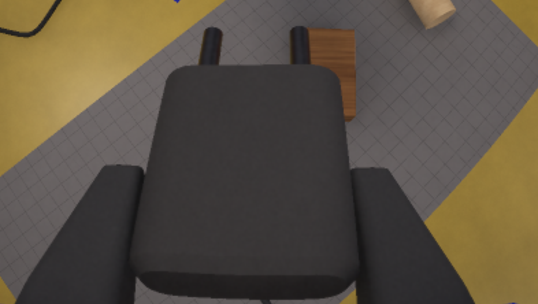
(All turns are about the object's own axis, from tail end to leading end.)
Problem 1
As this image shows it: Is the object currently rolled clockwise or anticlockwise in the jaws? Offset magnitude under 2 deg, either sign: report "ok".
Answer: Anticlockwise

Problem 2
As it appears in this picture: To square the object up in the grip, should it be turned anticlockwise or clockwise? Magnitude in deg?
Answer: 4 deg clockwise

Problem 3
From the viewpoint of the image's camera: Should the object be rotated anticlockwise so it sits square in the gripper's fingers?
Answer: No
